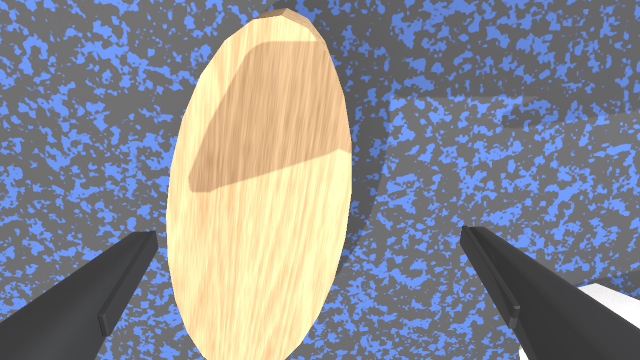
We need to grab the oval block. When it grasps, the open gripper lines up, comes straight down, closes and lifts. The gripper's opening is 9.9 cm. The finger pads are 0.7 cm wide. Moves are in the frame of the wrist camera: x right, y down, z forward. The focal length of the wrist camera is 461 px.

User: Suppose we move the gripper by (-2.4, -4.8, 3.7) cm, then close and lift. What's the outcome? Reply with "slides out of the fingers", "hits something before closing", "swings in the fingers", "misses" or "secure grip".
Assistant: secure grip

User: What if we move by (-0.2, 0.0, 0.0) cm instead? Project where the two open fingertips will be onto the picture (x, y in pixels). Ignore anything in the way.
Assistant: (150, 238) and (452, 234)
